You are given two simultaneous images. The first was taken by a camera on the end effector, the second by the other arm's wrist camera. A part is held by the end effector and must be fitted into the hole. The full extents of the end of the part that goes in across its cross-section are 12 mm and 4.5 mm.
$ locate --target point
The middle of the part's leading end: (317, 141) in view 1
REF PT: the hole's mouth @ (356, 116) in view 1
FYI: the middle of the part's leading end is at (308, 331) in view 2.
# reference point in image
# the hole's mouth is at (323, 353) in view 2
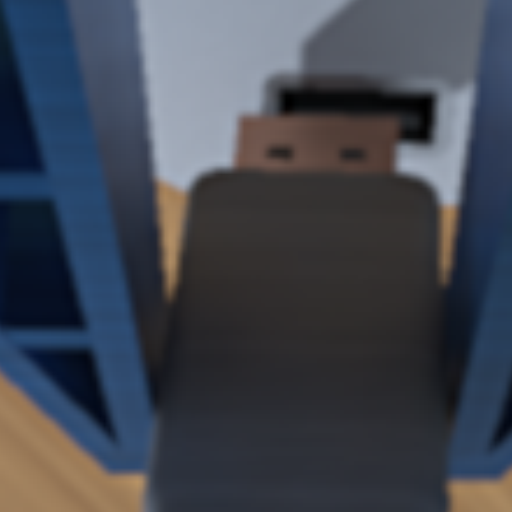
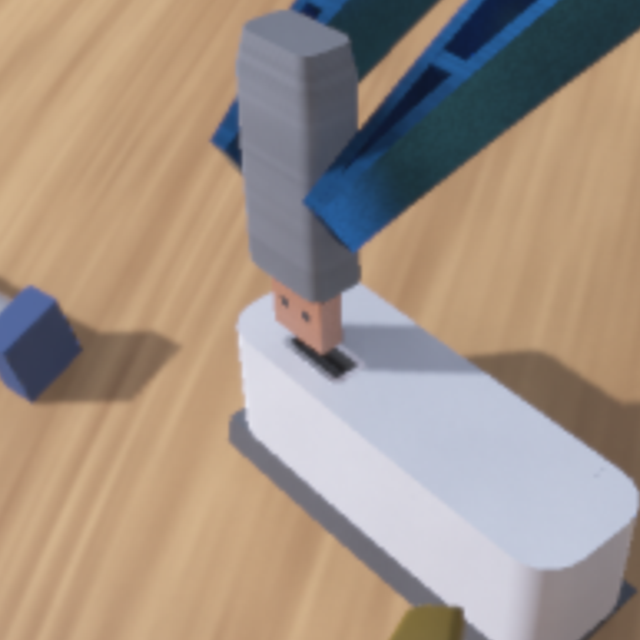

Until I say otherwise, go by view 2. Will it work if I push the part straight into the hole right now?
Not yet. Shift the part 2.2 mm to the right and 2.0 mm toward the viewer. Then slide it straight in.
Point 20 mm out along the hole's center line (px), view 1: (359, 260)
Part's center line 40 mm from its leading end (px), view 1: (299, 474)
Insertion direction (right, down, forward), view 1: [0.02, -0.59, 0.81]
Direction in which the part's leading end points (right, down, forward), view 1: [0.05, -0.59, 0.81]
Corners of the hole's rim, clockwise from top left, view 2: (288, 340), (311, 328), (359, 365), (336, 379)
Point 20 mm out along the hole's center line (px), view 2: (320, 251)
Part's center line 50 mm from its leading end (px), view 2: (295, 42)
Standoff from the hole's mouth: 2.9 mm
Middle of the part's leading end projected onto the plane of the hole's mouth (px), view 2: (309, 345)
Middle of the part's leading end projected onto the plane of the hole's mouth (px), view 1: (318, 121)
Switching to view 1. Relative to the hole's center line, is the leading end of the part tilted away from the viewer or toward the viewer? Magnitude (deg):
0 degrees
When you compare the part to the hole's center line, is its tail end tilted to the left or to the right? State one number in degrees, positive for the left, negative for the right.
+1
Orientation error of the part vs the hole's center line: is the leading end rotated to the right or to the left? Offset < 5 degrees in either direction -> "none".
none
